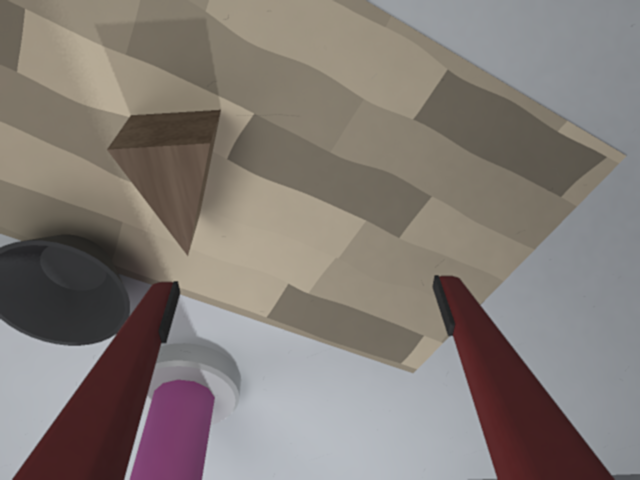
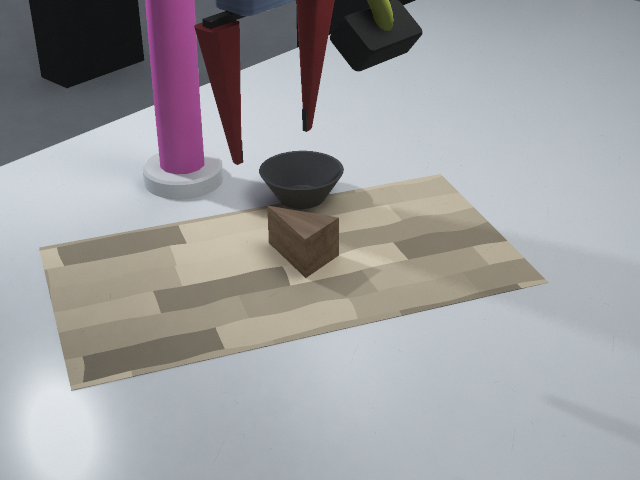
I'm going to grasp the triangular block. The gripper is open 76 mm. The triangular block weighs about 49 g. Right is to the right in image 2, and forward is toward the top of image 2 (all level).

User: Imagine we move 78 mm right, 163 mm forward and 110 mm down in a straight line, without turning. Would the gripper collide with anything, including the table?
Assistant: No.
